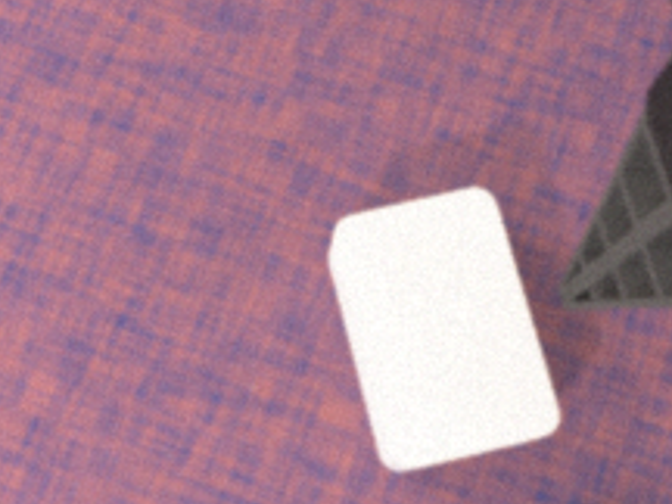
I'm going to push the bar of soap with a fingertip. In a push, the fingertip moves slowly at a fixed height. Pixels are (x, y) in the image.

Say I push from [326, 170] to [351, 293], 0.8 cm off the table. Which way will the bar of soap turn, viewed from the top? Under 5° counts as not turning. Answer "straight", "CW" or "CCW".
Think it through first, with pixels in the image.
In the image, it goes mostly down.
The center of mass is at [436, 331]. Projected to the push's height, it's at [433, 334].
The push's line passes left of the center of mass.
Pushing down, left of the center of mass, turns it counterclockwise.
Answer: CCW
